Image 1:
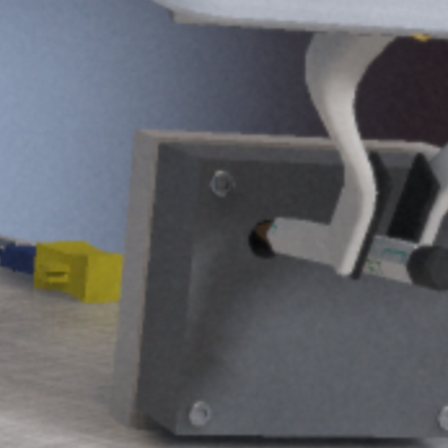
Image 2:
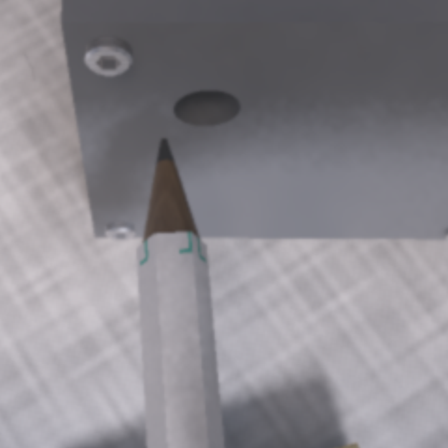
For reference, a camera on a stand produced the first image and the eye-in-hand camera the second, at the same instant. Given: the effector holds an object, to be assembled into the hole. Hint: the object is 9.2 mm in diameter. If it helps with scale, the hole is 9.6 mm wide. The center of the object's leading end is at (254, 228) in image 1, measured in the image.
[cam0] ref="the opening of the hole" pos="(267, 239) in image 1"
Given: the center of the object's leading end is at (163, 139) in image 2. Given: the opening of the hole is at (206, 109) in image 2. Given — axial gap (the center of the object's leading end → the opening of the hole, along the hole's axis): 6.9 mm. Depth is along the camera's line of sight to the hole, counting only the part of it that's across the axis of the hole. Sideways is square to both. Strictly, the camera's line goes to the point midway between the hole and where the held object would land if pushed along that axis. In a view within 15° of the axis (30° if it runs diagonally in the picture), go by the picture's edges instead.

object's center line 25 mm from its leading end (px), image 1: (301, 238)
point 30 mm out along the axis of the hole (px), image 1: (314, 260)
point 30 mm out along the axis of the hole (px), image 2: (210, 310)
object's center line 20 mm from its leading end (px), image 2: (173, 275)
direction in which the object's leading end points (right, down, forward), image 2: [-0.05, -0.95, 0.32]
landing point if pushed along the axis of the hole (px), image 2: (163, 94)
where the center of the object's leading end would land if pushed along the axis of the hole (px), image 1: (244, 224)
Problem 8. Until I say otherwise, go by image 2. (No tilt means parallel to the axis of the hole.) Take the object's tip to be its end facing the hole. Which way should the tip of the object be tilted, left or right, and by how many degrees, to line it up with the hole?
Right, 4 degrees
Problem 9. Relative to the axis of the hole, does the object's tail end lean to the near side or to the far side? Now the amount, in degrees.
near side, 4°
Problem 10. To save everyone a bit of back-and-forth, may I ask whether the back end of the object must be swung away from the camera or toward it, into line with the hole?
Away
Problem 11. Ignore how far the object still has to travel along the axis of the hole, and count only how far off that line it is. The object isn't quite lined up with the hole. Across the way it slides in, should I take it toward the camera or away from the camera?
away
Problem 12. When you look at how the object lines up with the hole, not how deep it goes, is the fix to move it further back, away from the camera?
Yes
